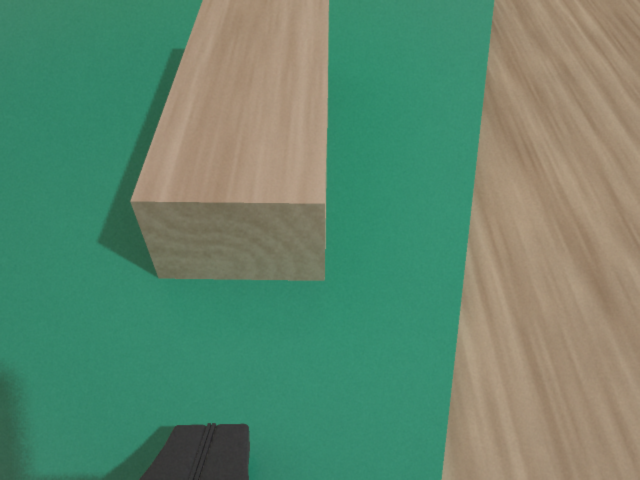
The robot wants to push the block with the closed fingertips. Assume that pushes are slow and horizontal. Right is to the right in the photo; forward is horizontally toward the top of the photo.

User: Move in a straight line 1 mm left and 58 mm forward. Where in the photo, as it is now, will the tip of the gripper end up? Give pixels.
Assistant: (236, 229)

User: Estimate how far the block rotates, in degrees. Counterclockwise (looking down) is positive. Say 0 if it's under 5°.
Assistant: 0

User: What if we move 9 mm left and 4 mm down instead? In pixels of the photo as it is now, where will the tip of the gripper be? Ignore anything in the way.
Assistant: (173, 443)

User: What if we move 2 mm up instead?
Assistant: (210, 432)

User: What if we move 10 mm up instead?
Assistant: (204, 416)

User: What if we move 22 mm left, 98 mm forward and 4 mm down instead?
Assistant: (185, 147)
